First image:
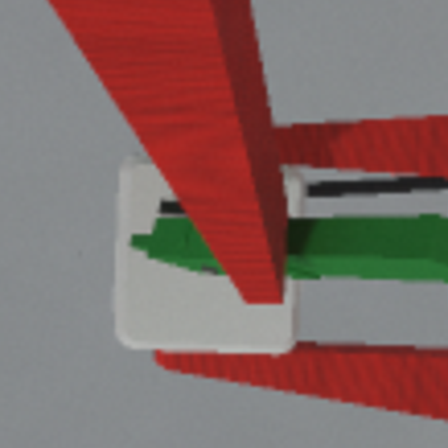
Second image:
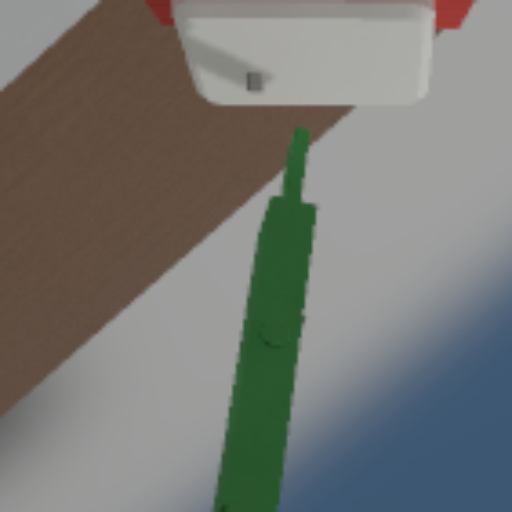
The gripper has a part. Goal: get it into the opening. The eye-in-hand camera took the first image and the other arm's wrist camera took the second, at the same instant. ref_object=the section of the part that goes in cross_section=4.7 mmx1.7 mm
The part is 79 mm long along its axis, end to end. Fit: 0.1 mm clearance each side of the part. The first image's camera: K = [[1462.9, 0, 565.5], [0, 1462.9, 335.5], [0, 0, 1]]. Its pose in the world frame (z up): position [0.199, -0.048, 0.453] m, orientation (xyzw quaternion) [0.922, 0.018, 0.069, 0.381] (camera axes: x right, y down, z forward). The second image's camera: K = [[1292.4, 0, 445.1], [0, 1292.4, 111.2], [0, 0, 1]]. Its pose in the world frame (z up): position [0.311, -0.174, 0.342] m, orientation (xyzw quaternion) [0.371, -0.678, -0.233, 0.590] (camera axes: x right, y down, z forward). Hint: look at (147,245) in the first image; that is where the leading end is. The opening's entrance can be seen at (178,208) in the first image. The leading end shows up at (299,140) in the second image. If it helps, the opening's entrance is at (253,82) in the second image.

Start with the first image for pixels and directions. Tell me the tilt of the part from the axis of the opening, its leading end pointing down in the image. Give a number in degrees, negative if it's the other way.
3
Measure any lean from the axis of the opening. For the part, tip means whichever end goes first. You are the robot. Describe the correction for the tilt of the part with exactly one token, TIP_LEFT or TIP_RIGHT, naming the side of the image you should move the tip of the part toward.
TIP_RIGHT
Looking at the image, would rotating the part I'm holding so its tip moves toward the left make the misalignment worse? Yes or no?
Yes
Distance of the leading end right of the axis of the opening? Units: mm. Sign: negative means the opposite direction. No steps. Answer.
-4
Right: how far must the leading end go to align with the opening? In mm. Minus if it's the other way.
4
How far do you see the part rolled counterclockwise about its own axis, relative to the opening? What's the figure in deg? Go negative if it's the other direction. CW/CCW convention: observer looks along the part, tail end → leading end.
-14
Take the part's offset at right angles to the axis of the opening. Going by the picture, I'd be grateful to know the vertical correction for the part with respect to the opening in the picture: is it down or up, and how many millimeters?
Up, 5 mm
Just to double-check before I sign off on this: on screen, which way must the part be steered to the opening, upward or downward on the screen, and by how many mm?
Upward, 5 mm
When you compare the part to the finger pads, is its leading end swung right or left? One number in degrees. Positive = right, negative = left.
-31
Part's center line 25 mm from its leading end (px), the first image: (223,246)
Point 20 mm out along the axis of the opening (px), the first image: (186,214)
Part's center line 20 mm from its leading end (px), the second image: (276,294)
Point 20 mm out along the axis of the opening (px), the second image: (245,260)
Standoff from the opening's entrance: 5 mm
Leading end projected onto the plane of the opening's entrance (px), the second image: (300,97)
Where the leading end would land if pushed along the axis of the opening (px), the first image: (146,243)
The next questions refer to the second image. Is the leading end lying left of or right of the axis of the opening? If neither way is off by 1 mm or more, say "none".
Right
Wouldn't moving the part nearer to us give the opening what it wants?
Yes
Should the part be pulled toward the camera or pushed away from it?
pulled
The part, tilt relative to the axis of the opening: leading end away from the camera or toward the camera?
Away
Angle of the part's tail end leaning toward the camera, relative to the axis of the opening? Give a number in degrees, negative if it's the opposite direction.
18
